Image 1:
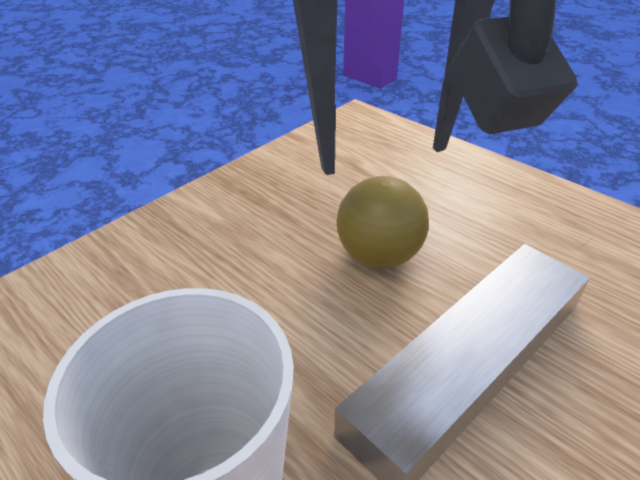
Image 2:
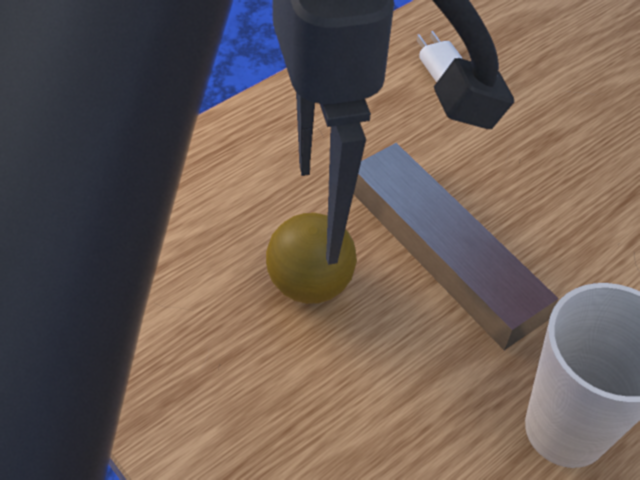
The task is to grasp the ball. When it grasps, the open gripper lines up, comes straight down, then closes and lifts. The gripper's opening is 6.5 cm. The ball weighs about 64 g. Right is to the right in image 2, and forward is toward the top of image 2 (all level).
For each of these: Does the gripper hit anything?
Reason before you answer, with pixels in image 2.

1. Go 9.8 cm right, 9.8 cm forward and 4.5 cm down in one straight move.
Path of the gripper's tip: (317, 215) to (452, 151)
Height above the table: 7.7 cm to 3.2 cm
Nothing is in the way.
Answer: No
